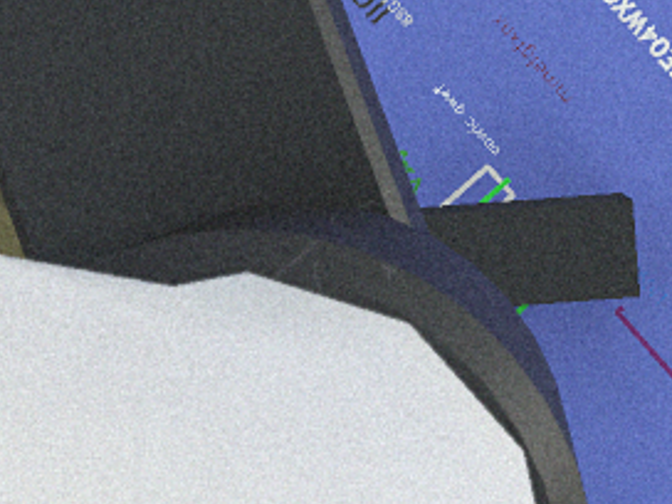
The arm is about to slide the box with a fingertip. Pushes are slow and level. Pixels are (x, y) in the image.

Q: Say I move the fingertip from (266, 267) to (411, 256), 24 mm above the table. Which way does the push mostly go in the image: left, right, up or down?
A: right

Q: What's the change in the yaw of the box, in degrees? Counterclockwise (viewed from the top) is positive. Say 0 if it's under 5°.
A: 0
